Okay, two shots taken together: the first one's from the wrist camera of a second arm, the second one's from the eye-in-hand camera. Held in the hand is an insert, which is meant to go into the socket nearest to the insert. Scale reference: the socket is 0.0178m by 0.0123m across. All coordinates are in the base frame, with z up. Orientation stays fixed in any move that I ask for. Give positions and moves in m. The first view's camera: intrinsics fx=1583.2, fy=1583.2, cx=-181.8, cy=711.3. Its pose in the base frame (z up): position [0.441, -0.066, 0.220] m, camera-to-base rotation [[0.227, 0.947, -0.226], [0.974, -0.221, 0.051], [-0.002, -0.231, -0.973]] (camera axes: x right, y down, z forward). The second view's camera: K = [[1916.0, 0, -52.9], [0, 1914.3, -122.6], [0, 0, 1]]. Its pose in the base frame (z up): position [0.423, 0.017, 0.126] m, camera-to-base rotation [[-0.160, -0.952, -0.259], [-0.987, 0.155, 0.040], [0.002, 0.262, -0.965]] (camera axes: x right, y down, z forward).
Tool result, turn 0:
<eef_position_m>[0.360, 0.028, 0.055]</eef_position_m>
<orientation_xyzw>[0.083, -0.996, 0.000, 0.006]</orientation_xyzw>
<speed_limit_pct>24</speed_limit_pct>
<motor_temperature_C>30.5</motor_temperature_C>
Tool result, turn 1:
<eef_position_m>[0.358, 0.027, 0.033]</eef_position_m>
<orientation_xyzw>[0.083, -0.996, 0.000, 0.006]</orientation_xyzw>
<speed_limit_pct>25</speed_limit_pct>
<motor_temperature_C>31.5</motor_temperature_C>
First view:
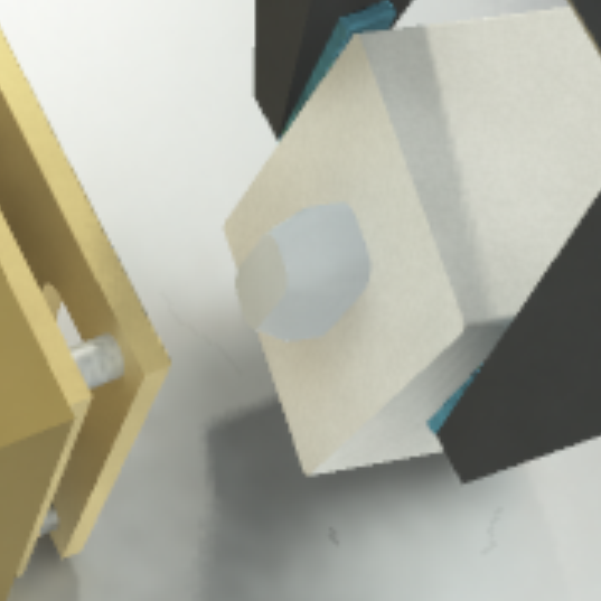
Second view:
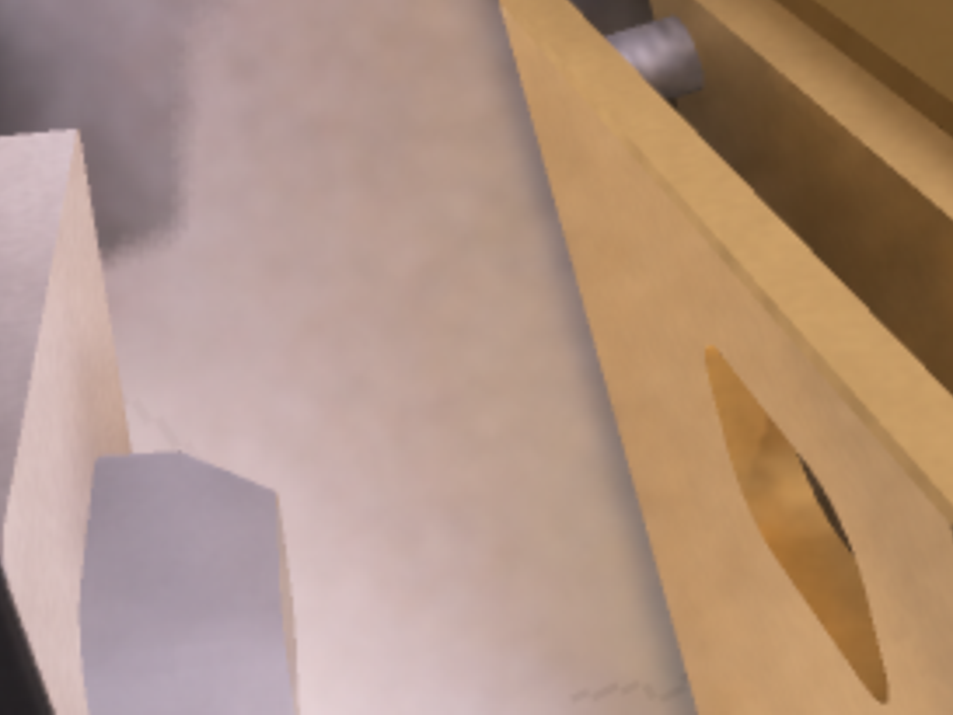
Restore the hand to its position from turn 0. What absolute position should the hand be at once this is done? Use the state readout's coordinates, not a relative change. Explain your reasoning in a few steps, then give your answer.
Now at [0.358, 0.027, 0.033]
Move by [0.002, 0.001, 0.022]
x: 0.358 + 0.002 = 0.360
y: 0.027 + 0.001 = 0.028
z: 0.033 + 0.022 = 0.055
Answer: [0.360, 0.028, 0.055]
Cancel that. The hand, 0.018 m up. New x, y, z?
[0.358, 0.027, 0.051]
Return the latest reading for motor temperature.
31.5 C
